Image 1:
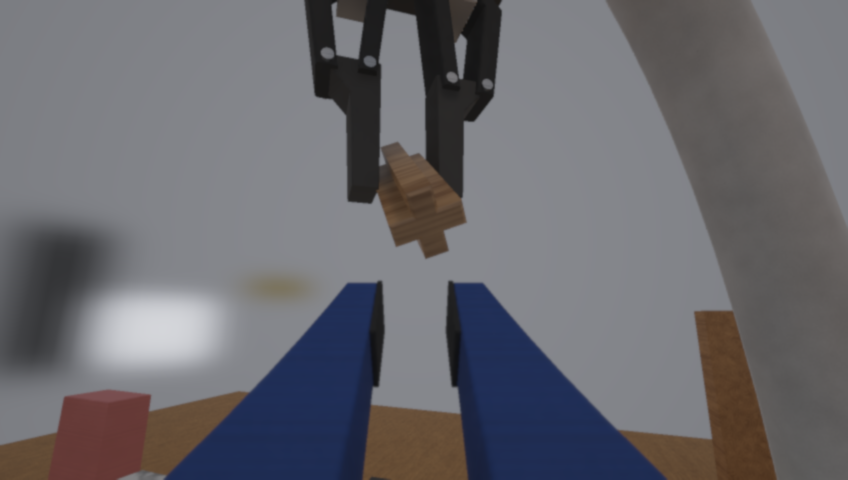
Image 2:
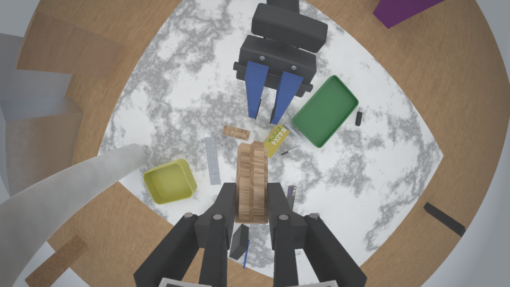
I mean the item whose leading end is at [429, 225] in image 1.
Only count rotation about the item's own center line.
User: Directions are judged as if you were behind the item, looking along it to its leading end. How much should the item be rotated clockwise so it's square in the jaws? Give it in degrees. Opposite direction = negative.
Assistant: -26

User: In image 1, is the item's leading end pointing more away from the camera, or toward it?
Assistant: Toward
